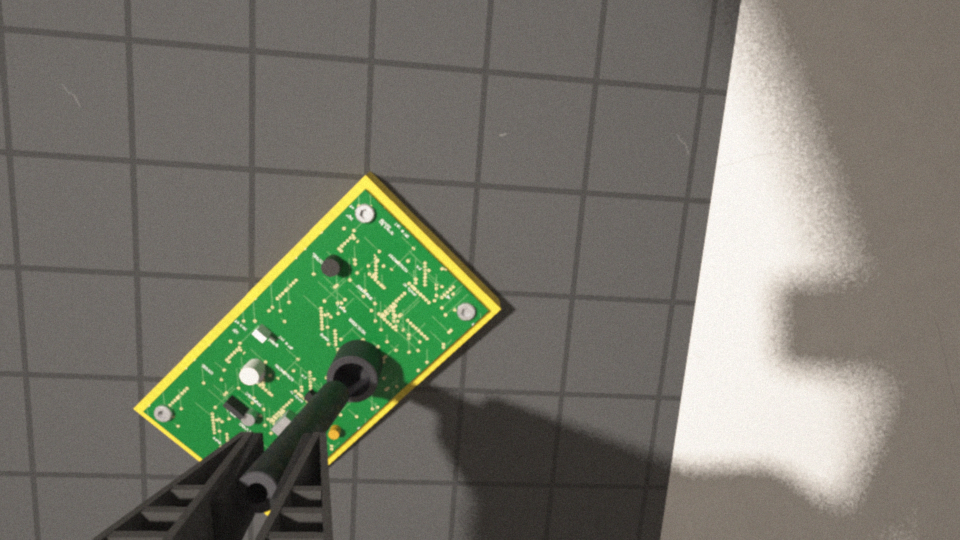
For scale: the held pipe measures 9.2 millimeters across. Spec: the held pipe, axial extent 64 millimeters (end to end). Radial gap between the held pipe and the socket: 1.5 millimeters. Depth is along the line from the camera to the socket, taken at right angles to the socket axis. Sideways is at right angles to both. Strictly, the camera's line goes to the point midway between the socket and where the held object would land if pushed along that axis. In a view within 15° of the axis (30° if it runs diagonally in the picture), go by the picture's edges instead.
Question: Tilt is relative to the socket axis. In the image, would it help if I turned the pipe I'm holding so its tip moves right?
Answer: No
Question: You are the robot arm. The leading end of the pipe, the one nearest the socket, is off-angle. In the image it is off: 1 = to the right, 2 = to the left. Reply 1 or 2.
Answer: 1
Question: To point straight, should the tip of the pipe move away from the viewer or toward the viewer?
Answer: toward
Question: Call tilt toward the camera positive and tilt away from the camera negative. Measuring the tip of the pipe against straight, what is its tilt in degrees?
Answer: -8°
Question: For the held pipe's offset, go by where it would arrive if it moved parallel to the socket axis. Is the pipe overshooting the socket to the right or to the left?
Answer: left
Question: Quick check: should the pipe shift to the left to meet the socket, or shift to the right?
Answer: It should shift to the right.
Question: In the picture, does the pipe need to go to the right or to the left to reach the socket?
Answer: It needs to go to the right.
